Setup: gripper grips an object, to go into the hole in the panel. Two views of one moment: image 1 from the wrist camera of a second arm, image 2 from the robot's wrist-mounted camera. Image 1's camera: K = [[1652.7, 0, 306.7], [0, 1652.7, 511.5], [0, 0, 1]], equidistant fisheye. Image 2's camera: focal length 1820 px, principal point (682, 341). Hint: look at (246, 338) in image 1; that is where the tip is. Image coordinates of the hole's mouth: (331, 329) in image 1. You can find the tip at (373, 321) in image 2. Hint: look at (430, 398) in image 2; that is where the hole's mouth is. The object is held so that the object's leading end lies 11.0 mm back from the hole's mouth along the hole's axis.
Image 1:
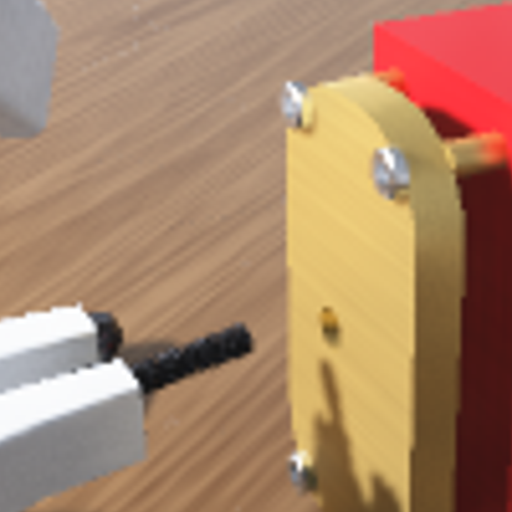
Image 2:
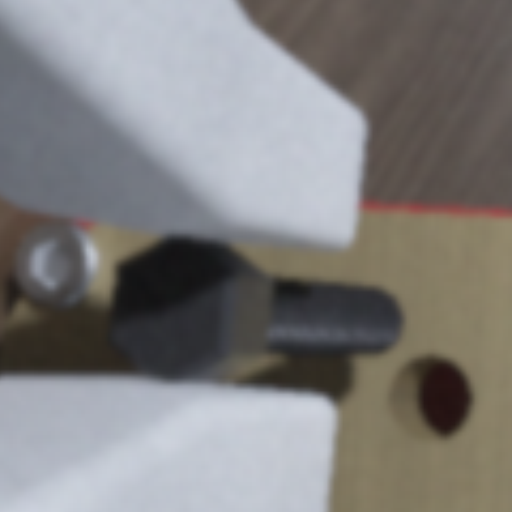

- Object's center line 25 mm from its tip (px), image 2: (183, 310)
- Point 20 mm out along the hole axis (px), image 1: (204, 361)
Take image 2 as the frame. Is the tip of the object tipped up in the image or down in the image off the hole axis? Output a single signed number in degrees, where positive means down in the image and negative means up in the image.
-1.0
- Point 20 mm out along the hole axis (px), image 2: (342, 399)
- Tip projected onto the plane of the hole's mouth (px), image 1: (314, 320)
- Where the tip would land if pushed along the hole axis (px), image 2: (419, 326)
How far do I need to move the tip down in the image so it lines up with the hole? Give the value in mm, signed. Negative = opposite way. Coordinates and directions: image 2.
5.4
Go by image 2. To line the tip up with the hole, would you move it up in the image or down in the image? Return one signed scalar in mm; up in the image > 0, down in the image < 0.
-5.4
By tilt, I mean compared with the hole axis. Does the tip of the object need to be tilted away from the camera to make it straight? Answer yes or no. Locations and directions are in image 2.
yes
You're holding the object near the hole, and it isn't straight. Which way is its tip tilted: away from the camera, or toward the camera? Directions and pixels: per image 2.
toward
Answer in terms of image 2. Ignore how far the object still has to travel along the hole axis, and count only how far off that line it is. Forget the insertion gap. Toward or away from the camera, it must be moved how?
Toward the camera
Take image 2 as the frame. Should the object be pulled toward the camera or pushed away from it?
pulled
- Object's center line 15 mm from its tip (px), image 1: (153, 374)
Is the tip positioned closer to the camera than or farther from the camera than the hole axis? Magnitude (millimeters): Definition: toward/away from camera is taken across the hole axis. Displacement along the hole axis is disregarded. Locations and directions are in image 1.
Farther, 5.2 mm
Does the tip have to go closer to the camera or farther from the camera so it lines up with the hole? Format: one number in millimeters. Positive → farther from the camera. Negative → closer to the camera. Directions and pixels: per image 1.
-5.2
